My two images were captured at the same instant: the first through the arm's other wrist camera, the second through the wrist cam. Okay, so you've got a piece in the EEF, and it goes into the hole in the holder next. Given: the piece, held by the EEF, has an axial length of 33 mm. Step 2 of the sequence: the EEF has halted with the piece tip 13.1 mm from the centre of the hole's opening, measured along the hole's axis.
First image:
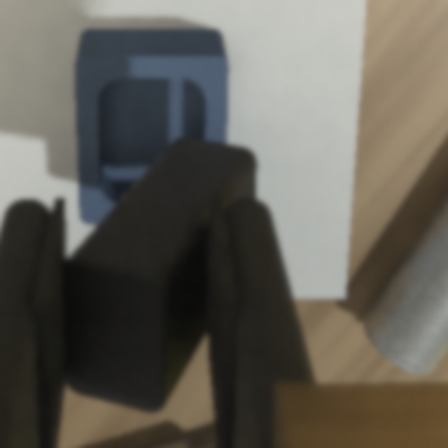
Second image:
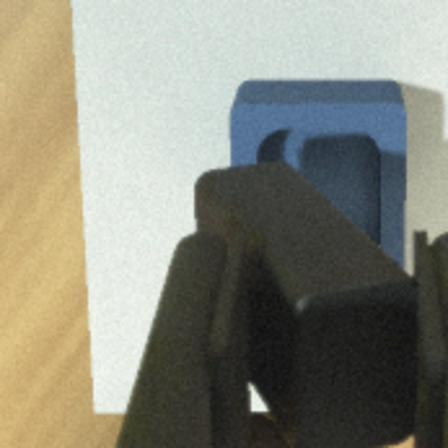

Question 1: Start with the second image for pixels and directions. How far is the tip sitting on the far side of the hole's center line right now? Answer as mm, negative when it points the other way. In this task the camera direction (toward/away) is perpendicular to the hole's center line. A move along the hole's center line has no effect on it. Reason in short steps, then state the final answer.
The second image: tip at (245, 234), hole at (318, 207)
The first image: tip at (213, 198), hole at (152, 143)
Let g be the gap along the axis, d the offset away from the second image's camera, and s the offset to the right in the second image
s ≈ -8.1 mm
In the second image it looks 3.3 mm out along the axis: 0.34 g + 0.94 d + 0.07 s = 3.3
In the first image it looks 7.2 mm out along the axis: 0.43 g - 0.89 d - 0.12 s = 7.2
Solving: g = 13.2 mm, d = -0.6 mm
Final answer: -0.6
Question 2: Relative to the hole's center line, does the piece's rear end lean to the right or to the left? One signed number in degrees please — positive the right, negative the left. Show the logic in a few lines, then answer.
Tip at (245, 234)
30 mm back along its center line: (346, 355)
If it were straight, that would be at (220, 361)
The difference has a component of 124.6 px to the right
At about 11.28 px/mm, that's 124.6 / 11.28 = 11.0 mm
Its rear end leans asin(11.0 / 30) = 22° that way, so its tip points to the left
Final answer: 22
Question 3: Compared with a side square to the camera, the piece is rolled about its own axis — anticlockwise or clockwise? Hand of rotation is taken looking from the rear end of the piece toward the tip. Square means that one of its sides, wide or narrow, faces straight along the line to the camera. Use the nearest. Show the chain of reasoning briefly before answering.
Across its tip, its midline runs from (198, 241) to (291, 227)
Square to the camera, that would run from (208, 266) to (283, 202)
So it's rolled about 35° clockwise
Final answer: clockwise
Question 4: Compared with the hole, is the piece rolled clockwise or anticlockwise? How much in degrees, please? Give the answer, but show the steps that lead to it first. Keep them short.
Across its tip, its midline runs from (198, 241) to (291, 227)
Matched to the hole, that would run from (198, 241) to (291, 227)
So it's rolled about 0°
Final answer: 0 degrees
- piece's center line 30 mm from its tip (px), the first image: (123, 322)
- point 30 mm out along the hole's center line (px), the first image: (152, 257)
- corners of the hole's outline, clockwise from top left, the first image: (96, 78), (206, 77), (204, 205), (100, 205)
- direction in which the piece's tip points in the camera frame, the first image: [0.35, -0.30, 0.89]
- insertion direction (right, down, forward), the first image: [-0.01, -0.35, 0.94]
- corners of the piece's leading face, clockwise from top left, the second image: (196, 173), (291, 161), (292, 291), (200, 307)
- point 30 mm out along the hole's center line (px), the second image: (314, 312)
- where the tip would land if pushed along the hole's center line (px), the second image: (253, 194)
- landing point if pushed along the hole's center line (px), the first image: (208, 153)
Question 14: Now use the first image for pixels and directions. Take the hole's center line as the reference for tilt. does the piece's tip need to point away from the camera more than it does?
no
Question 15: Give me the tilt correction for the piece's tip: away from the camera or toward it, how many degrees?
Toward the camera, 3°
